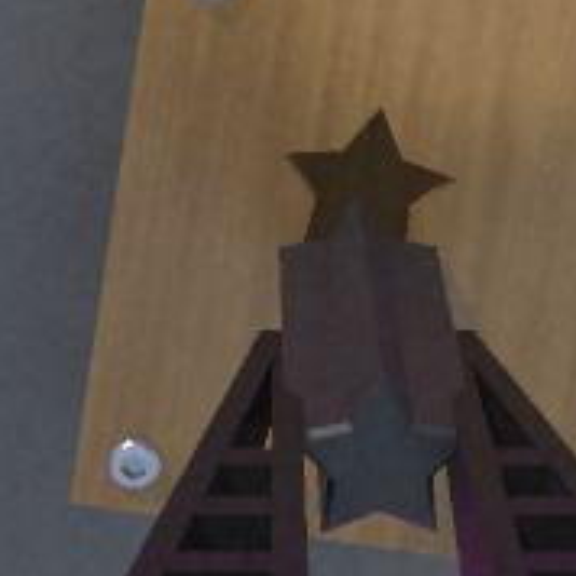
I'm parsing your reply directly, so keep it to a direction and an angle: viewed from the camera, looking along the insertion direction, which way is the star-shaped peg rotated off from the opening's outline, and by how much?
counterclockwise 9°
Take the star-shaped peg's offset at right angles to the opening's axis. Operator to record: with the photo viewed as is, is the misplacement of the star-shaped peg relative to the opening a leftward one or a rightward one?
Leftward
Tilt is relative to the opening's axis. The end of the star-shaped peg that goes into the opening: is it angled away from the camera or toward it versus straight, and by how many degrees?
Toward the camera, 2°
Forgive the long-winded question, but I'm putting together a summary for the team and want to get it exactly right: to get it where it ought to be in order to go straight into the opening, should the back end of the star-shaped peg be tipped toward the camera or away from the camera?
Toward
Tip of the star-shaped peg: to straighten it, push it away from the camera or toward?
Away
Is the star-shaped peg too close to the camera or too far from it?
Too far
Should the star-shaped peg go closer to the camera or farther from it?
Closer
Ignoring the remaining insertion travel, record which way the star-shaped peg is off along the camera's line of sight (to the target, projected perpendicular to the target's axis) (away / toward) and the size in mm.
Away, 7.1 mm
